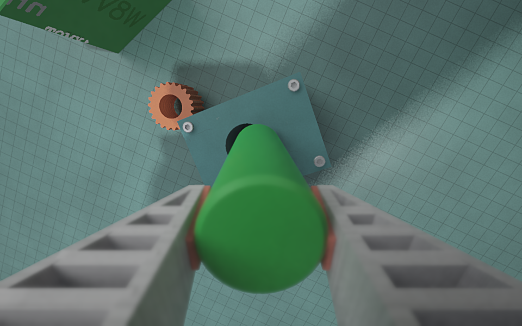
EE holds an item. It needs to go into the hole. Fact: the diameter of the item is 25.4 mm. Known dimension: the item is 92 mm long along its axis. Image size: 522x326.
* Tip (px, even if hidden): (257, 146)
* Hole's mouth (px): (247, 146)
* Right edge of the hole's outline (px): (270, 146)
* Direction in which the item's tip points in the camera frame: [-0.02, -0.24, 0.97]
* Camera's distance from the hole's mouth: 13.7 cm
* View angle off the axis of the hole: 13 deg
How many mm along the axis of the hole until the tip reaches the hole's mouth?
Can't tell exactly from nearly end-on: about 0 to 13 mm. A side view would help.
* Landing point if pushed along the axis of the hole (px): (258, 145)
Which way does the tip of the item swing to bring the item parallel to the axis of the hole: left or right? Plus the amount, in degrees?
Right, 7 deg
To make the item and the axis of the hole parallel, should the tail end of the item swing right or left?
Left
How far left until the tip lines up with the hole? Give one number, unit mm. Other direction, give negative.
6.2
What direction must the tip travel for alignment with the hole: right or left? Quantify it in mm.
Left, 6.2 mm
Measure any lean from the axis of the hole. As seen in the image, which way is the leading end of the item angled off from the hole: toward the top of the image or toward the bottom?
top
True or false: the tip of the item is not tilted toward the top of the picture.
False
